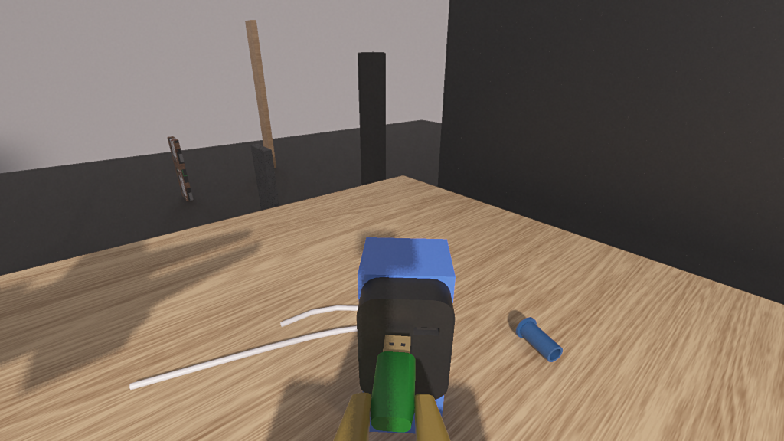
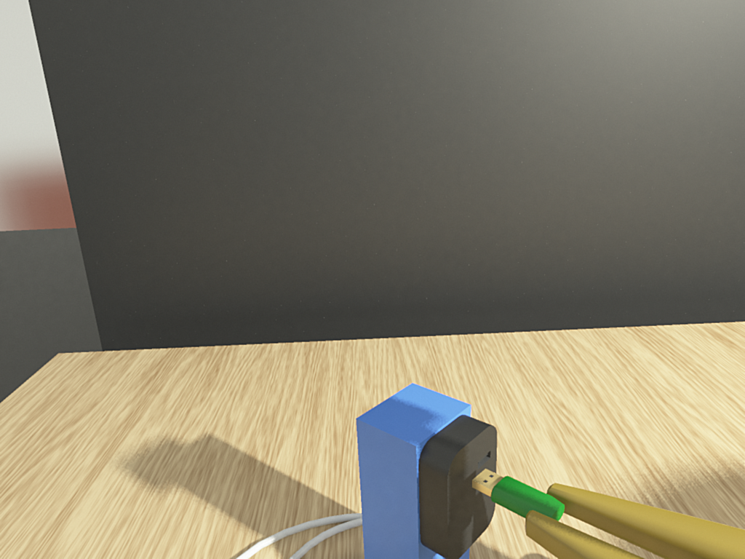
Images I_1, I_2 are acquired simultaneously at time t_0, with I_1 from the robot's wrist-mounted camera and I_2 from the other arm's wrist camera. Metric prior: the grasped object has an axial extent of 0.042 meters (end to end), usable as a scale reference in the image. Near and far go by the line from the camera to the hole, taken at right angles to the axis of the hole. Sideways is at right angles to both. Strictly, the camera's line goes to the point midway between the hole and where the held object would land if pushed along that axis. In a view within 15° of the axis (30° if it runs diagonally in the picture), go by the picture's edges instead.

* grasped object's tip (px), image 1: [397, 339]
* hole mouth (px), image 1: [426, 331]
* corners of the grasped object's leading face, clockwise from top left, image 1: [385, 334], [410, 336], [410, 343], [385, 341]
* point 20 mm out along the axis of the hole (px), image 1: [429, 364]
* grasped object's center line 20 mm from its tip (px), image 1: [395, 374]
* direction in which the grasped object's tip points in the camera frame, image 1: [0.07, -0.41, 0.91]
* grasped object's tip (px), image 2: [478, 477]
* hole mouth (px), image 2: [484, 459]
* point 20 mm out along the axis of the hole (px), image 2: [519, 474]
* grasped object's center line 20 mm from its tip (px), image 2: [514, 495]
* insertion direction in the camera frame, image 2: [-0.74, -0.18, 0.64]
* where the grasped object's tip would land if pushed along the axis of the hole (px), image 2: [470, 473]
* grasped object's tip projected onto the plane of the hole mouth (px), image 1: [398, 331]
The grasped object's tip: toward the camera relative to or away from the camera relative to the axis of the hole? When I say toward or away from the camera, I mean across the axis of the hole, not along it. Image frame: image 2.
toward
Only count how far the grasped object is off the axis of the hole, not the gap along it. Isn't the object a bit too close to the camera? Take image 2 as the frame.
Yes
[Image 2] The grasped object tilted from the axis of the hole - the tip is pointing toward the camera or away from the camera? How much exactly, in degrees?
1° away
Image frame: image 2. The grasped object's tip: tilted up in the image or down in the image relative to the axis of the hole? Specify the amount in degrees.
1° up
